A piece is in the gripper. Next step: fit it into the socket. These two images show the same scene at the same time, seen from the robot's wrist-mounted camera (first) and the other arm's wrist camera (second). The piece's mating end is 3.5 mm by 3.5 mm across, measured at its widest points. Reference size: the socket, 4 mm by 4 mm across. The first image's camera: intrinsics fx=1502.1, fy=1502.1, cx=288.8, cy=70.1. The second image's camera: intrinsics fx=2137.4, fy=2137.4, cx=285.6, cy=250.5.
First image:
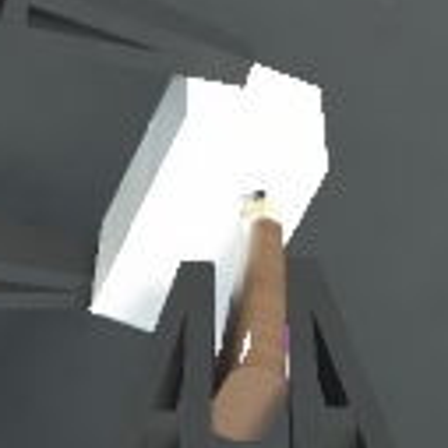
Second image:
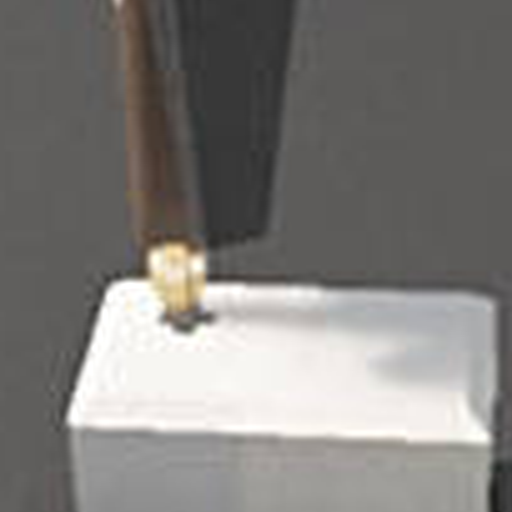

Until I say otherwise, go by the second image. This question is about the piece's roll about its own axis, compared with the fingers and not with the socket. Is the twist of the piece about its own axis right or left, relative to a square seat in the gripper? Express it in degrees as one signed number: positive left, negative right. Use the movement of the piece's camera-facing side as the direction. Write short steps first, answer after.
Across its leading end, its midline runs from (165, 306) to (189, 309)
Square in the fingers, that would run from (165, 309) to (189, 306)
So it's rolled about 24° left
=> 24

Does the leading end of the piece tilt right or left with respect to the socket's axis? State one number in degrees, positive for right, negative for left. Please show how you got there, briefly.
Leading end at (177, 307)
10 mm back along its center line: (179, 187)
If it were straight, that would be at (168, 183)
The difference has a component of 10.9 px right
At about 15.07 px/mm, that's 10.9 / 15.07 = 0.7 mm
Its back end leans asin(0.7 / 10) = 4° that way, so its leading end points left
=> -4

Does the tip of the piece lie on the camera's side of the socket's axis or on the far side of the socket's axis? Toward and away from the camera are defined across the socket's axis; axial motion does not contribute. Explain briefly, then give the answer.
The second image: leading end at (177, 307), socket at (186, 318)
The first image: leading end at (265, 203), socket at (254, 205)
Let g be the gap along the axis, d the offset away from the second image's camera, and s the offset to the right in the second image
s ≈ -0.6 mm
In the second image it looks 0.8 mm out along the axis: 0.83 g + 0.56 d = 0.8
In the first image it looks 1.1 mm across the axis (right is positive): 0.97 d - 0.25 s = 1.1
Solving: g = 0.3 mm, d = 1.0 mm
=> Far side

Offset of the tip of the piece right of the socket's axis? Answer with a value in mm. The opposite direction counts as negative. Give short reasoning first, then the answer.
Leading end at (177, 307), socket at (186, 318)
Gap along the axis ≈ 0.2 mm
Pushed straight in, it lands at (177, 310)
Its miss has a component of 8.2 px left
Scale that way ≈ 14.53 px/mm
Offset = 8.2 / 14.53 = 0.6 mm
=> -0.6
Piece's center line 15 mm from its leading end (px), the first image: (256, 297)
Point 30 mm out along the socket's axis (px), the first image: (258, 395)
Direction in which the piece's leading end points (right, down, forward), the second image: [-0.04, 0.82, 0.58]
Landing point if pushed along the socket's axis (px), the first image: (265, 202)

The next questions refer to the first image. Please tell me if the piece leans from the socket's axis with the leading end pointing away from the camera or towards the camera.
Towards

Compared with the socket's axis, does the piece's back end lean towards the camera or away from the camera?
Away
